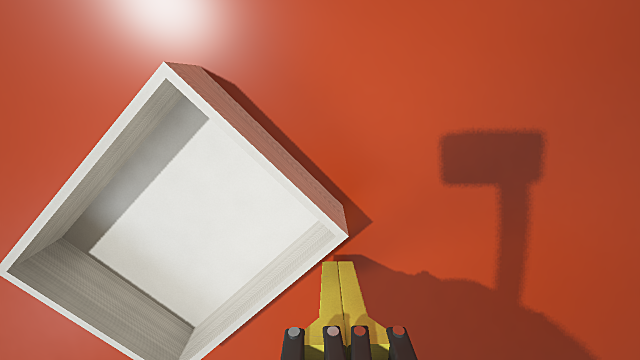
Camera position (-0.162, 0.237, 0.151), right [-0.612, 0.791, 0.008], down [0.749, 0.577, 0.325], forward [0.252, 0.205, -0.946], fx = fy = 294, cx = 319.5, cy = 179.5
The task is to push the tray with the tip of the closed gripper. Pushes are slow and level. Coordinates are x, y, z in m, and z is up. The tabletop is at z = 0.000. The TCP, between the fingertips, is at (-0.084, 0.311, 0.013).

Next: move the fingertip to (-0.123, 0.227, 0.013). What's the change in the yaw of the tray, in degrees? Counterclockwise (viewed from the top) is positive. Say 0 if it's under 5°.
42
